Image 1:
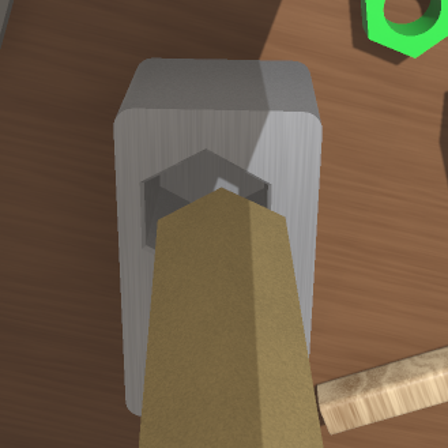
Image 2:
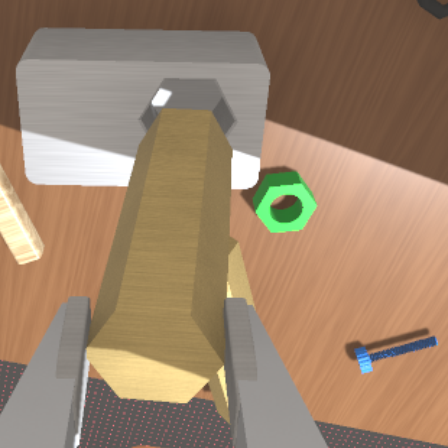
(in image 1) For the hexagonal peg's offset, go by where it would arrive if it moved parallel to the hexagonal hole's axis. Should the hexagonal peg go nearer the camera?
Yes
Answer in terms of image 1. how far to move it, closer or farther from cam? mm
closer, 0.8 mm
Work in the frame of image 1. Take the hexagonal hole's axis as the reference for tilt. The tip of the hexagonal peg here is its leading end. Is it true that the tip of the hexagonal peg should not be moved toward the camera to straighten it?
Yes
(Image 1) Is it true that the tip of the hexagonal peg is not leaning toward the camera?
No
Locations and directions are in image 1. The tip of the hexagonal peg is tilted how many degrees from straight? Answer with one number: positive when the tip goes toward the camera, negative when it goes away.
+5.4°
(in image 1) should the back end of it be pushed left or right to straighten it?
left
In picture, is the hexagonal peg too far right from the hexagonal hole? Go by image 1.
Yes
